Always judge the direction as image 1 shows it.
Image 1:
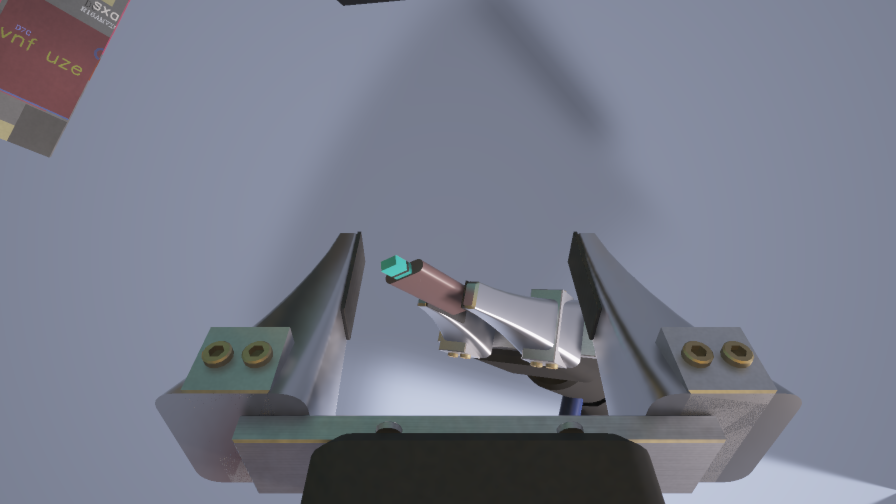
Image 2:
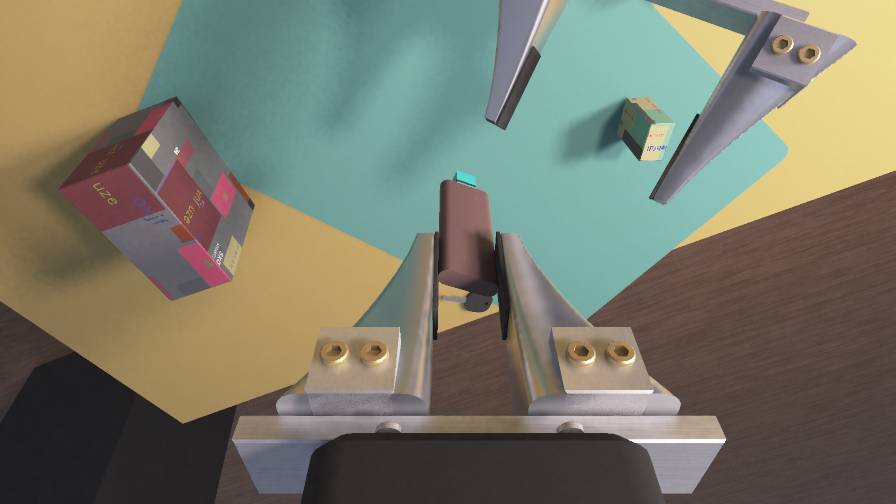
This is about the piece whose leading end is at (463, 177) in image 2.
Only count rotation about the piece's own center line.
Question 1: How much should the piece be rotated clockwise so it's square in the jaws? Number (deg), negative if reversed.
21.5
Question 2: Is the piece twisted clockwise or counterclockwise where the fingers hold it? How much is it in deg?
Counterclockwise, 21.5°
